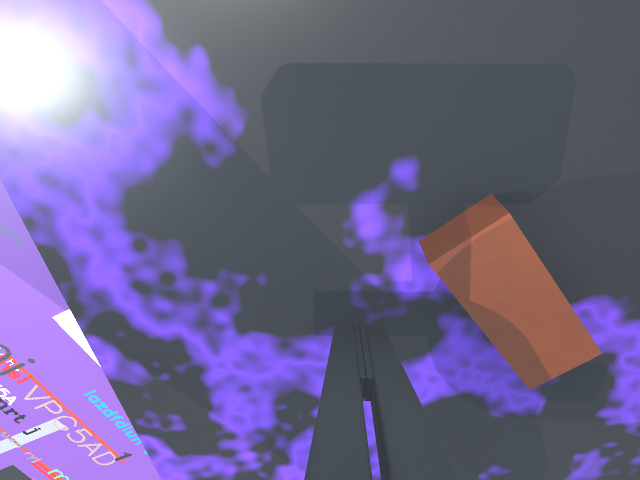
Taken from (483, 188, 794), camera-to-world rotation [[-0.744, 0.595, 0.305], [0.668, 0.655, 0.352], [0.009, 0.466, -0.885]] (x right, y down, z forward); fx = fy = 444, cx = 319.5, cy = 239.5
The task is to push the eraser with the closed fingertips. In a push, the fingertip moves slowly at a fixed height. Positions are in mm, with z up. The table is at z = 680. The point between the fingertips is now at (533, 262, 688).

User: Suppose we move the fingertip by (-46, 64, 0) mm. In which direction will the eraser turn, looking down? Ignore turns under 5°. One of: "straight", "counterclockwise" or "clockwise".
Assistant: counterclockwise

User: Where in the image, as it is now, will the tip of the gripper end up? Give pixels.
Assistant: (596, 375)

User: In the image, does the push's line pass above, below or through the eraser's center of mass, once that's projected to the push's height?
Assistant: Below it
